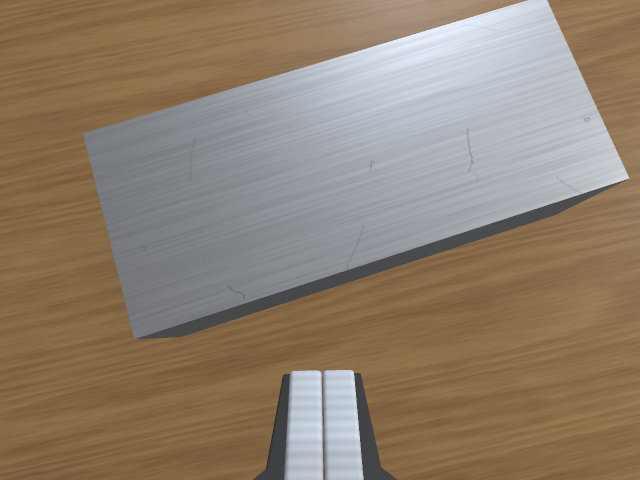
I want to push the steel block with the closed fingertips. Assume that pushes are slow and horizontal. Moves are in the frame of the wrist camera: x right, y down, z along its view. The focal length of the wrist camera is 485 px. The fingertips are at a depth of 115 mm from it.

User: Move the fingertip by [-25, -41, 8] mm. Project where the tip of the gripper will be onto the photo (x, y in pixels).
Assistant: [223, 222]

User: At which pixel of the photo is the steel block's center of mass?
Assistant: [349, 179]

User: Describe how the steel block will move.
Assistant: It slides, and turns clockwise by about 25° (seen from above).
